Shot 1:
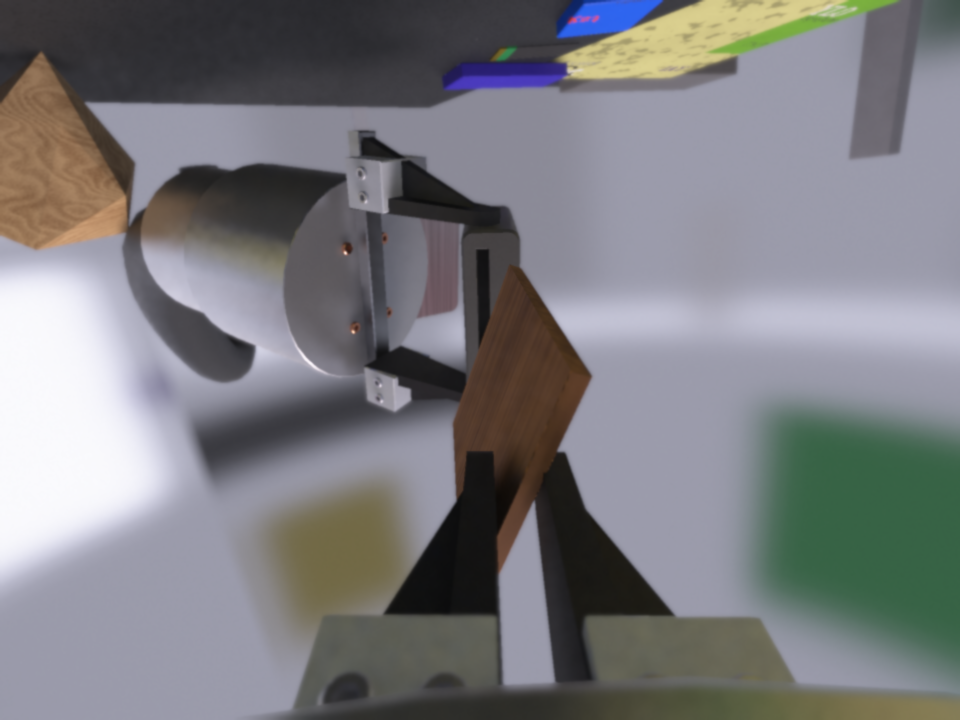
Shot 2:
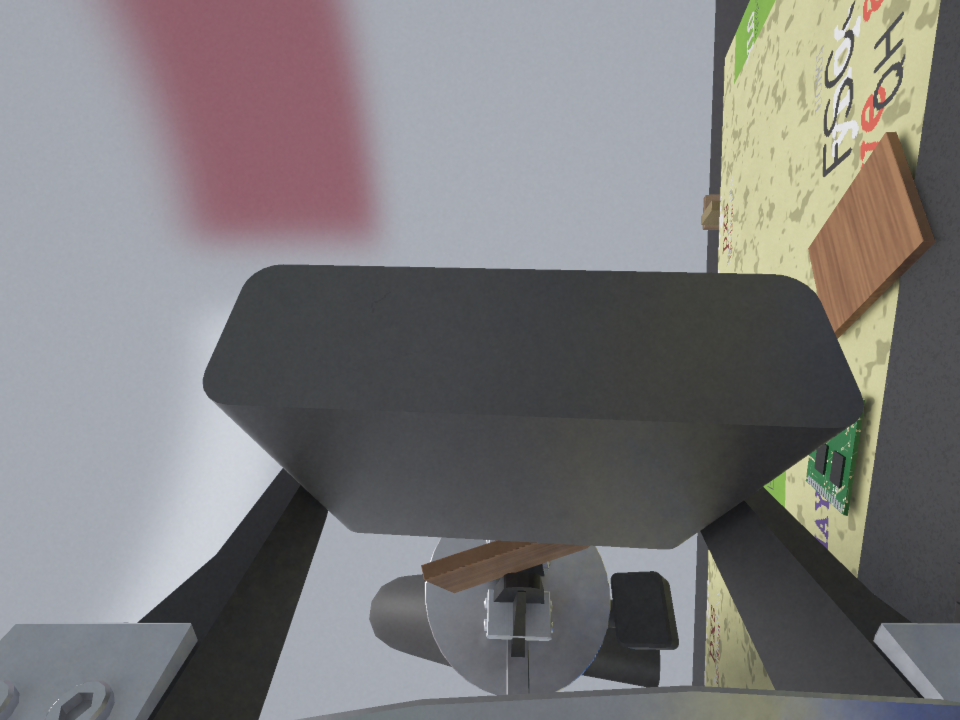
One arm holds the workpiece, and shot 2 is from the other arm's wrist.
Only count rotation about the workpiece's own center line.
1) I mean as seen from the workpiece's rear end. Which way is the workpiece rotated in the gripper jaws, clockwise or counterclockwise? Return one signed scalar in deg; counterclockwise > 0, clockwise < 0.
-18.6

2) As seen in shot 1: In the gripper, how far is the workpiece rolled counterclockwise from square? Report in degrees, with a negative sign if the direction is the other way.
-18.6

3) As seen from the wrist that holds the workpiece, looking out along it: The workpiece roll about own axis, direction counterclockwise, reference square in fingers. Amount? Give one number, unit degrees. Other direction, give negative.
-18.6
